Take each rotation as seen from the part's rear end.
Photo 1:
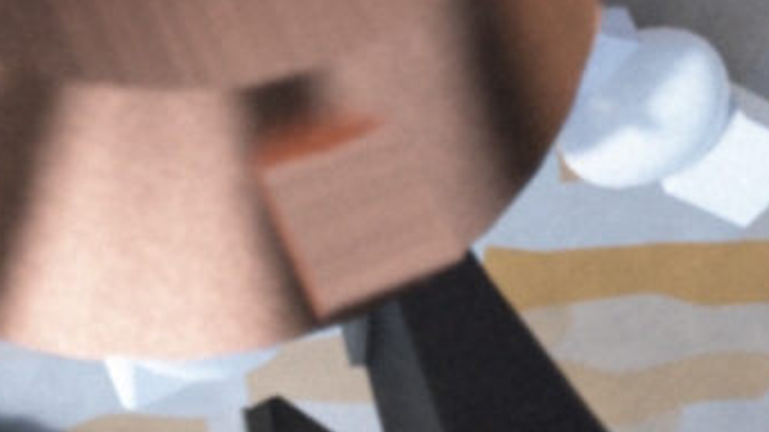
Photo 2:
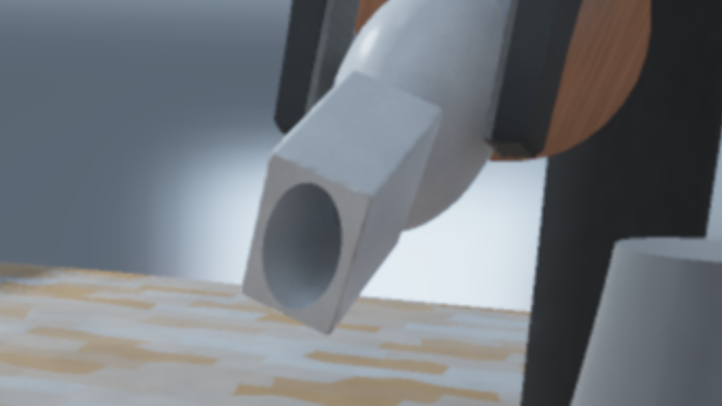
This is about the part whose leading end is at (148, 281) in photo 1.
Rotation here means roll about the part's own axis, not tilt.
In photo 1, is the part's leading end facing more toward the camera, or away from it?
Away
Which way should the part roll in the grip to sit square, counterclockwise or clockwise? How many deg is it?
Clockwise, 23 degrees
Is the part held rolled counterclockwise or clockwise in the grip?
Counterclockwise
